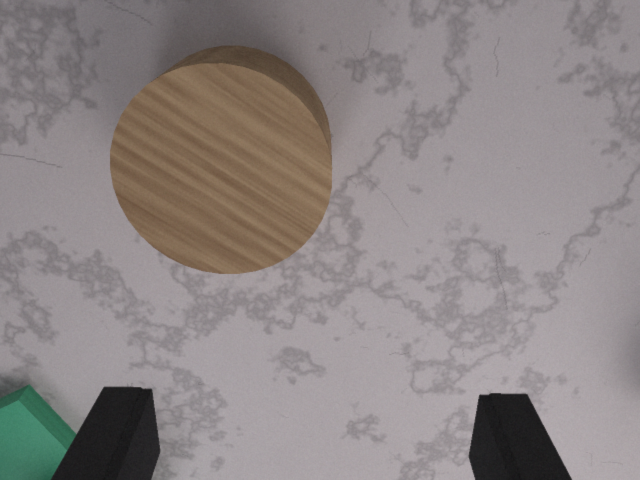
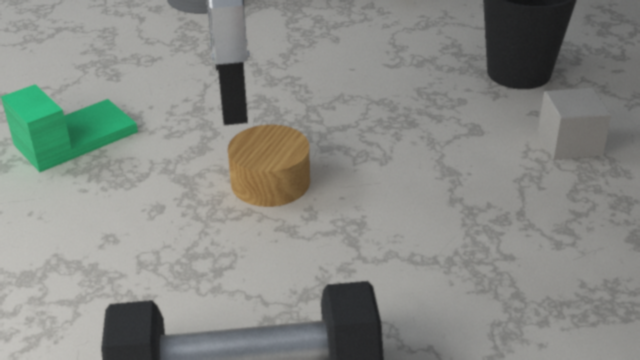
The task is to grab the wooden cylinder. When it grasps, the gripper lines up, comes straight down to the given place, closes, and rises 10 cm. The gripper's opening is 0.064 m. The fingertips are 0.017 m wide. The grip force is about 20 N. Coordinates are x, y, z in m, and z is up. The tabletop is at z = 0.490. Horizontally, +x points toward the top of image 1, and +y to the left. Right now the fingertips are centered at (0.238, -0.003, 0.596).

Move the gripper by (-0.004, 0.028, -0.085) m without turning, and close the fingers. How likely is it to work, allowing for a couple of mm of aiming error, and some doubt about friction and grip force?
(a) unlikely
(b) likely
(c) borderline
a

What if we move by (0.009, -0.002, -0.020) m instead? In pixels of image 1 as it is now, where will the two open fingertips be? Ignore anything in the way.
(185, 326) and (467, 331)

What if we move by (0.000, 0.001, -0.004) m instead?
(156, 404) and (462, 410)

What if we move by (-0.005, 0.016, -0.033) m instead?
(130, 341) and (379, 346)

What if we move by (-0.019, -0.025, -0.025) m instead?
(290, 409) and (541, 413)
